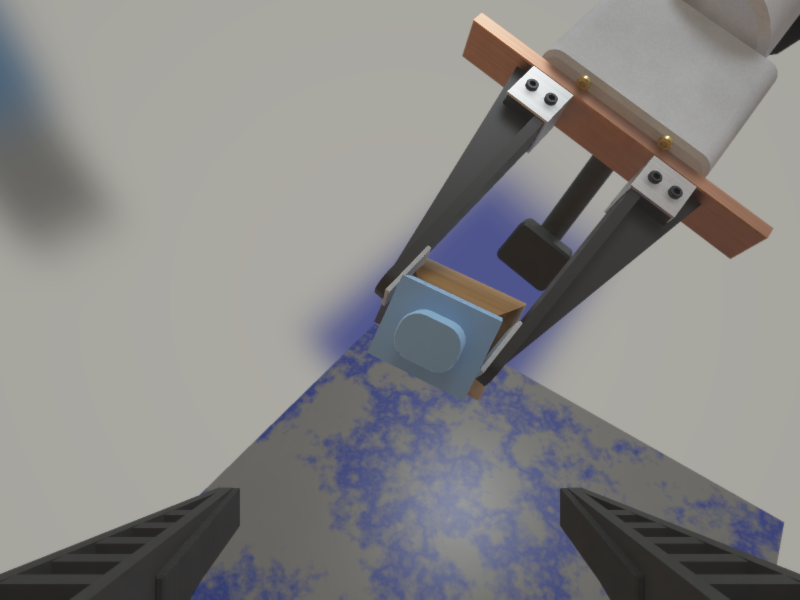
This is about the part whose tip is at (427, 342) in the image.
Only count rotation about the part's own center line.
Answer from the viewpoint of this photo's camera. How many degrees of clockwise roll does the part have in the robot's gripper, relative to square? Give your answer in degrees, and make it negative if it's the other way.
-15
